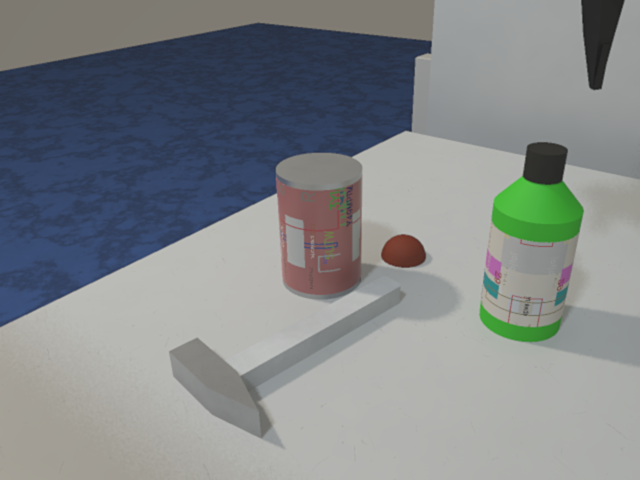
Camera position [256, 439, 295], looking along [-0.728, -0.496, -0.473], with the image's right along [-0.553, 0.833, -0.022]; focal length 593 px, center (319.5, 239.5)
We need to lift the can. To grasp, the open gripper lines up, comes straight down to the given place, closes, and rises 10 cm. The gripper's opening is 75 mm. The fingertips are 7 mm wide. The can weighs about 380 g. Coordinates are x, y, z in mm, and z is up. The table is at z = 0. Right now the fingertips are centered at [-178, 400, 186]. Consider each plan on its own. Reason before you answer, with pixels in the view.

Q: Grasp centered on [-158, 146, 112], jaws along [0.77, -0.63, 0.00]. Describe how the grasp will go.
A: Open fingertips: [267, 157] and [347, 147]
Their height above the table: 112 mm
Way in: clear.
Between the pads: nothing. They close 2 mm short of it.
Answer: The fingers miss it, and close on air.

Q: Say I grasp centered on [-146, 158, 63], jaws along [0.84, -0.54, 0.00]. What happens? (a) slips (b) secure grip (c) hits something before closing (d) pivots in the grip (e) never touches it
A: Open fingertips: [274, 218] and [349, 202]
Their height above the table: 63 mm
Way in: clear.
The fingers overlap it by 47 mm from their tips.
Width at the pads: 68 mm
Once gripped, the pads press on it about 15° from head-on.
Weight: about 380 g
Center of mass: [320, 225], 17 mm horizontally from the middle of where it's gripped
The pads can hold that.
Answer: b
